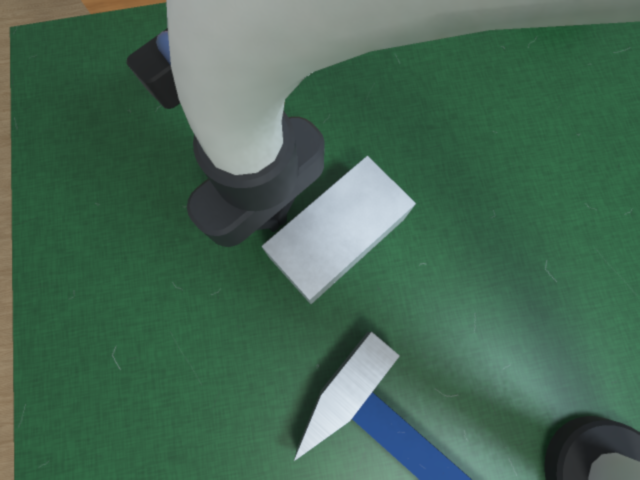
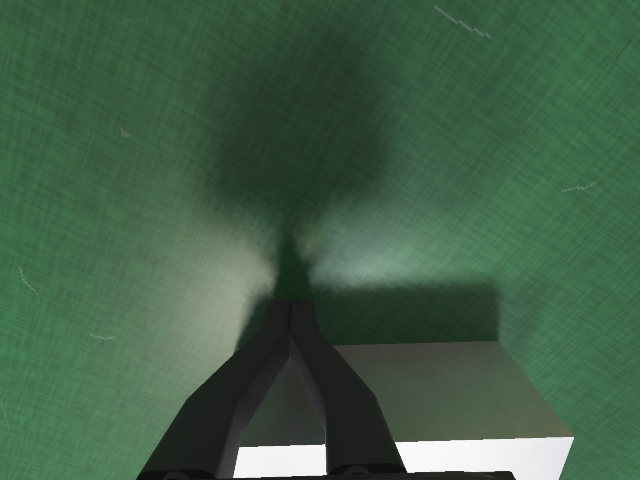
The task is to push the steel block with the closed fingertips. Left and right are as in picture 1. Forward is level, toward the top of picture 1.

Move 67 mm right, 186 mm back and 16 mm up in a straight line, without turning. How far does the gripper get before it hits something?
About 15 mm
